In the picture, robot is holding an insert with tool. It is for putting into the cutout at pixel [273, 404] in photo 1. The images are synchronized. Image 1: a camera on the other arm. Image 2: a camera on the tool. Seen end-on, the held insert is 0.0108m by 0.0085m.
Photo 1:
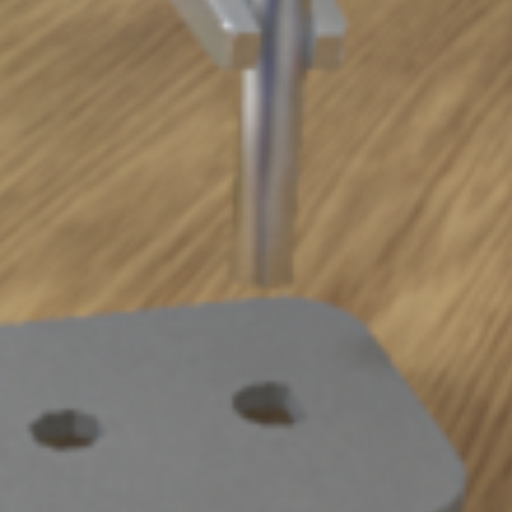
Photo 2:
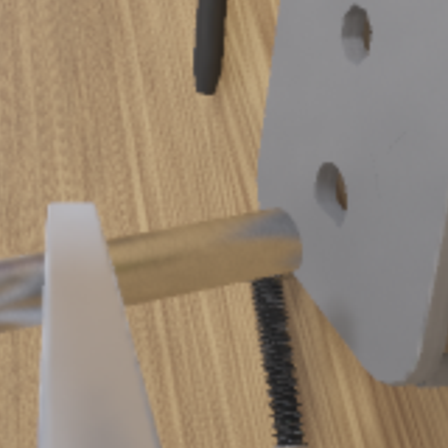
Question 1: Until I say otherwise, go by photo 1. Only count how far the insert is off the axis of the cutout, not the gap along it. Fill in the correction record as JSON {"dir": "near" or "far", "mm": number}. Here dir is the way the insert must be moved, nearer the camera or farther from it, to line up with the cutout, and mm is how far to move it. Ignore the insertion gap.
{"dir": "near", "mm": 12.6}
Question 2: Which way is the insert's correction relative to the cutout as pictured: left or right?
Right
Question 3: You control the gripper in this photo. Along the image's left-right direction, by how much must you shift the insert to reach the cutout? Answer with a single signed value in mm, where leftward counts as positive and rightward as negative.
-2.6 mm
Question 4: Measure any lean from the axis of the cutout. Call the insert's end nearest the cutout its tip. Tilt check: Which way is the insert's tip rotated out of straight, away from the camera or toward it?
The tip is rotated 12° toward the camera.
